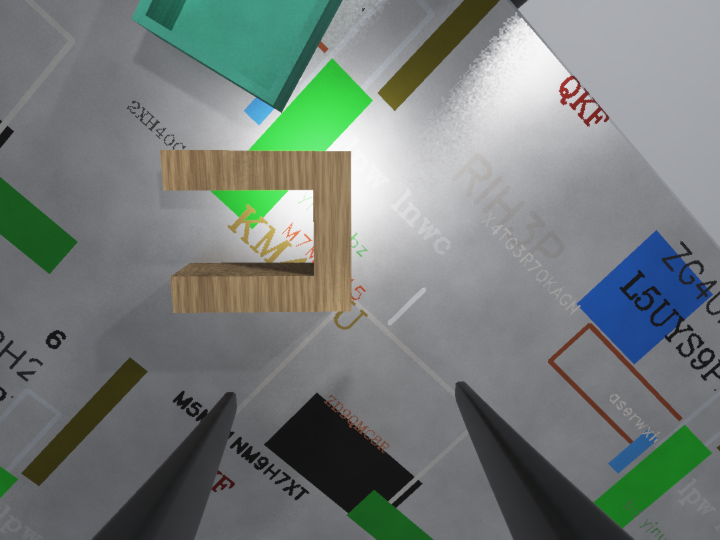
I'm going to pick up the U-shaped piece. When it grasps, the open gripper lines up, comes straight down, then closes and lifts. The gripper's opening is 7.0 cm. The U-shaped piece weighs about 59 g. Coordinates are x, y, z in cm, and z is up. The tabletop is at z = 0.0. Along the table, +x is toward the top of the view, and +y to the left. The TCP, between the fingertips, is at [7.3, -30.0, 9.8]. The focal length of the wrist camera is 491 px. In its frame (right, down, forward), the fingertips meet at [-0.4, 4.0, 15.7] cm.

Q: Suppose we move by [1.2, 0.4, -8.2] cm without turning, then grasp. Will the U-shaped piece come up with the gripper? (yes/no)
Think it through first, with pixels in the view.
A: Open fingertips: [262, 296] and [409, 290]
Their height above the table: 1.7 cm
Way in: a finger hits the U-shaped piece at [256, 297].
Answer: no

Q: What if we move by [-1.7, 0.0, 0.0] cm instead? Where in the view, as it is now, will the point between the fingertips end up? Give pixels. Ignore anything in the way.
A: [347, 442]

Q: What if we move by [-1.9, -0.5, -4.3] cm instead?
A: [356, 389]

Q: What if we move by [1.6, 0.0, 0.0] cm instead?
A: [346, 349]
